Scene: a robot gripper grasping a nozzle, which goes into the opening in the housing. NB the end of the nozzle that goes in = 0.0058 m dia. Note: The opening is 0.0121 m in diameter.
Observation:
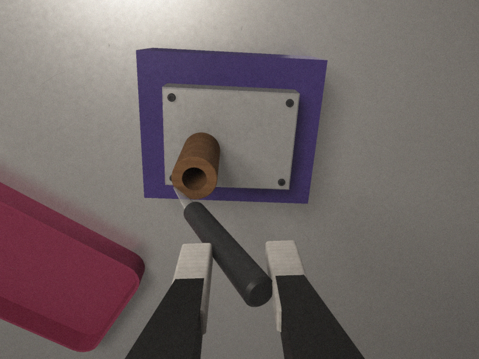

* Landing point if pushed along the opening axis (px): x=175, y=184
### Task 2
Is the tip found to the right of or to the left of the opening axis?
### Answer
Left
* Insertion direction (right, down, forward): [-0.02, -0.38, 0.93]
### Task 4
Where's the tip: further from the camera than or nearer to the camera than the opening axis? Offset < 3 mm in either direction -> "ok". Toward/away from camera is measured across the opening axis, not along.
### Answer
Further
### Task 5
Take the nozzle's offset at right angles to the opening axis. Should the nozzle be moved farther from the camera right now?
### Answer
No
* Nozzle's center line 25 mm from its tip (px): x=189, y=206
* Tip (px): x=174, y=187
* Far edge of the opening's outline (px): x=190, y=189
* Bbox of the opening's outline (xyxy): [182, 167, 206, 190]
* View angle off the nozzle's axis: 23 degrees
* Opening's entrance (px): x=194, y=179
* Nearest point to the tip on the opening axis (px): x=193, y=182
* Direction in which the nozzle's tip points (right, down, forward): [-0.41, -0.29, 0.87]
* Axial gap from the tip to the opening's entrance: 3.9 mm
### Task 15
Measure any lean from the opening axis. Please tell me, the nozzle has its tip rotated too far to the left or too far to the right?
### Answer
Too far to the left.
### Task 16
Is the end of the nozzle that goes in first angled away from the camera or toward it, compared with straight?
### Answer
away
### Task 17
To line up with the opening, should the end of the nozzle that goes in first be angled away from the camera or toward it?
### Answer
toward
